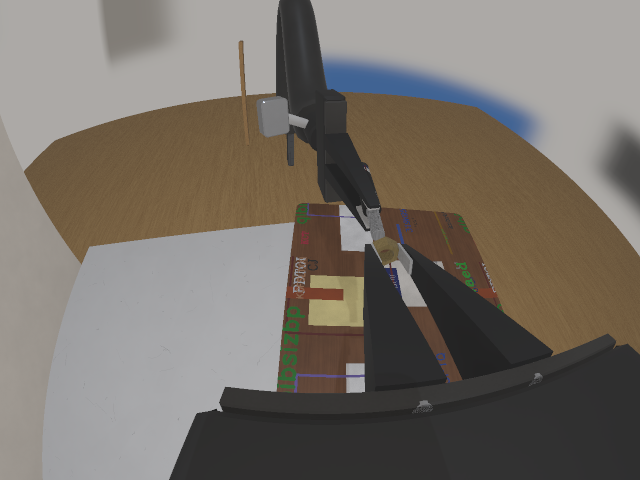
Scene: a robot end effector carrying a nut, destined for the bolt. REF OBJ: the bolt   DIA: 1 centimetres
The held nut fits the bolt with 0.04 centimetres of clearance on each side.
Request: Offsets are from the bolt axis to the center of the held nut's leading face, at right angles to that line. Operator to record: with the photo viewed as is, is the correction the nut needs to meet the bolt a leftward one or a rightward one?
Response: Leftward
